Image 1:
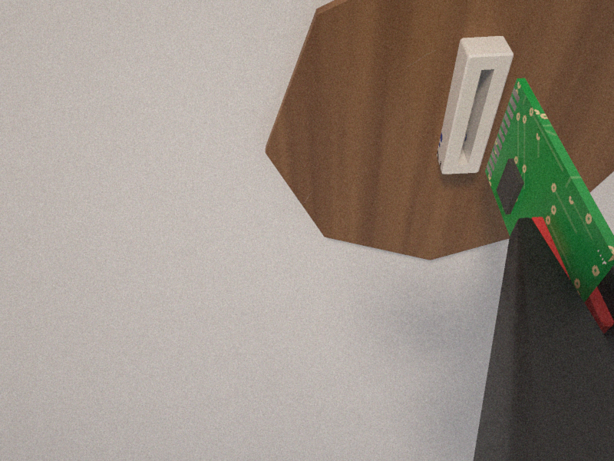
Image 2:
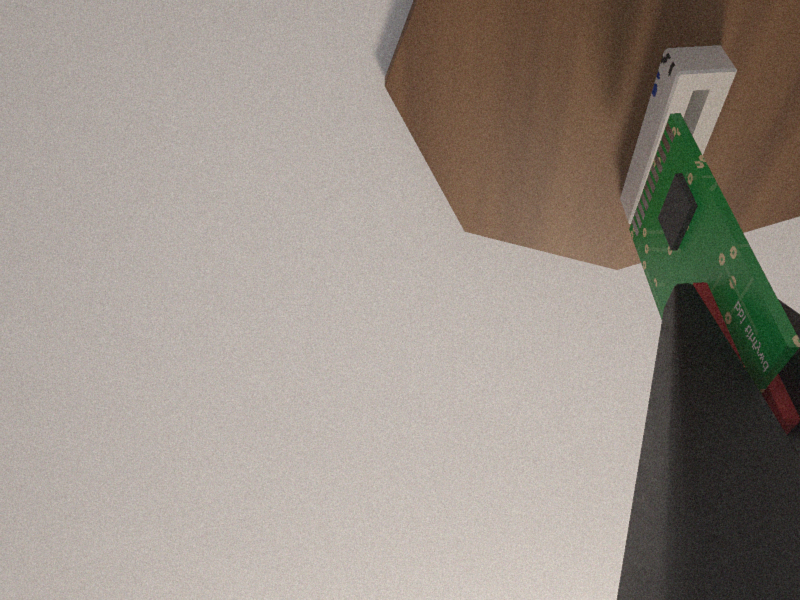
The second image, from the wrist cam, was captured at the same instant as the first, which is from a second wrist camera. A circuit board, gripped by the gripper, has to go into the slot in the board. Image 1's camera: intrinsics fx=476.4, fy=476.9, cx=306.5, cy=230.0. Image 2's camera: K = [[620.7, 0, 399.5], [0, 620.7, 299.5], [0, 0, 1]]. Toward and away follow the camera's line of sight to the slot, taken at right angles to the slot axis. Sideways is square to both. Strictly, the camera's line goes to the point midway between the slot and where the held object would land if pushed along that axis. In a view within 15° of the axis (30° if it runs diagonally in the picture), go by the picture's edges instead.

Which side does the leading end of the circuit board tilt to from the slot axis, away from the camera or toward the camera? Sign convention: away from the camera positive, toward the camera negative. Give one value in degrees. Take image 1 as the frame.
-0.2

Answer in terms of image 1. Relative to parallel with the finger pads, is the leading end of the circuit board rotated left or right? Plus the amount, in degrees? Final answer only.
0.0°

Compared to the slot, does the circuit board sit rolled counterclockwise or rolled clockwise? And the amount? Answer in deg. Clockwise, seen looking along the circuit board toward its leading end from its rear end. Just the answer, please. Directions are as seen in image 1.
Clockwise, 1.2°
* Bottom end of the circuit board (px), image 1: (502, 128)
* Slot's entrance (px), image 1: (474, 121)
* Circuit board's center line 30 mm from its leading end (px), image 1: (551, 235)
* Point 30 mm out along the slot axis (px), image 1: (514, 222)
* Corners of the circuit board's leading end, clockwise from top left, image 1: (516, 77), (524, 77), (491, 170), (484, 170)
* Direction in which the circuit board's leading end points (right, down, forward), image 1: [-0.02, -0.76, 0.65]
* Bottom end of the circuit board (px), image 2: (652, 175)
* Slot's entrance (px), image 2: (677, 156)
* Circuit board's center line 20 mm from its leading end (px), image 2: (689, 263)
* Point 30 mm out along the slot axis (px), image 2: (741, 291)
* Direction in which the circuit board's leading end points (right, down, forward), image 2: [-0.02, -0.77, 0.63]
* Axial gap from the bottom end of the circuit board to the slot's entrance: 4 mm
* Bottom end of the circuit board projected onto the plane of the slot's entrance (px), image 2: (646, 161)
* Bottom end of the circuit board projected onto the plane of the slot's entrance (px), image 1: (498, 117)
